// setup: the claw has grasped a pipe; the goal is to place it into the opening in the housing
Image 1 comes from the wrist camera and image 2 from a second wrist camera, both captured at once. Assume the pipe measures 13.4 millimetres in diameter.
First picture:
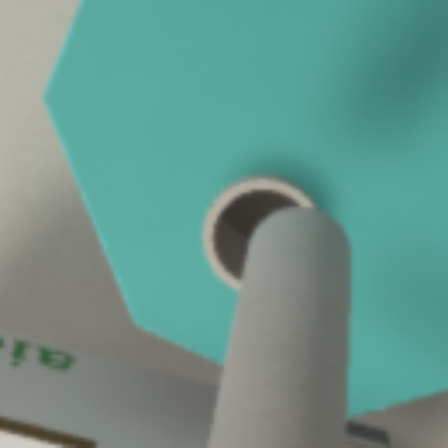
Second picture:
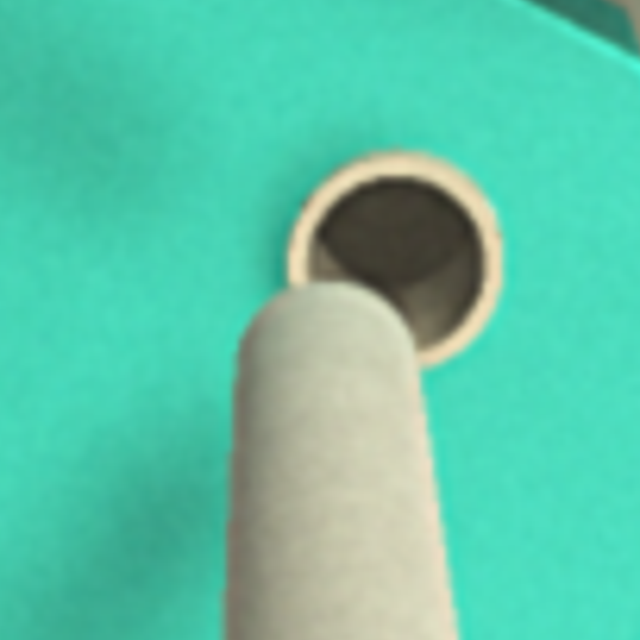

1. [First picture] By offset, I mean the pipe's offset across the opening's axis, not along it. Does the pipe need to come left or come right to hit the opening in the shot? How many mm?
Left, 5.0 mm

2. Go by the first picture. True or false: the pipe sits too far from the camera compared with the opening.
False

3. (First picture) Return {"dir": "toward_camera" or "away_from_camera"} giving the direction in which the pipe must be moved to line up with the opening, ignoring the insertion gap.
{"dir": "away_from_camera"}

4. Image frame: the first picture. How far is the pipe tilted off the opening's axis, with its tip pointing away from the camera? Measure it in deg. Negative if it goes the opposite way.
0

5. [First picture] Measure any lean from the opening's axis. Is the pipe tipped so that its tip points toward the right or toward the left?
Its tip points toward the right.

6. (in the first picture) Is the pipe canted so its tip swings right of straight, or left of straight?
Right

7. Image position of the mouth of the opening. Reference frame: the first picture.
(263, 239)

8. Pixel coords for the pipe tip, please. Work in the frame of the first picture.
(299, 257)

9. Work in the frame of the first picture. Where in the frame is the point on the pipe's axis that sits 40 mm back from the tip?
(283, 398)

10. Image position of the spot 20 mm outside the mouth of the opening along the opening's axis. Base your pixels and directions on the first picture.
(258, 295)

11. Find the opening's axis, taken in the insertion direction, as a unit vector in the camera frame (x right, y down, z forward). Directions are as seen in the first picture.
[0.05, -0.56, 0.83]

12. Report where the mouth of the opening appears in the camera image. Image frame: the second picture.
(395, 267)

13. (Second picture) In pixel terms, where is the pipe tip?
(325, 372)

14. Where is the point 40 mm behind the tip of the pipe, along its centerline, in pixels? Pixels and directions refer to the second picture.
(337, 602)

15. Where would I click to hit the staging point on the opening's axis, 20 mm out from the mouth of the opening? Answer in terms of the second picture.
(397, 353)

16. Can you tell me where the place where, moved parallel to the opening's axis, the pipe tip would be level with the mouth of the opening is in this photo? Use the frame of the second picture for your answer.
(329, 307)

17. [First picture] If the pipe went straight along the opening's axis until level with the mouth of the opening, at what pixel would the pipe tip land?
(300, 217)

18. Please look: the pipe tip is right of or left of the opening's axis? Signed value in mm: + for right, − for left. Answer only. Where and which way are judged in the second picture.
-5.1

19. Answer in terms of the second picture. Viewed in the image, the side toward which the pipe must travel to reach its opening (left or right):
Right

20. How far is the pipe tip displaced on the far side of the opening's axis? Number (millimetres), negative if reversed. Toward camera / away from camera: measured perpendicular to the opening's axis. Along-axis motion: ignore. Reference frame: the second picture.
3.2

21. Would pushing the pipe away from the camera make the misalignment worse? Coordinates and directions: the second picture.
Yes
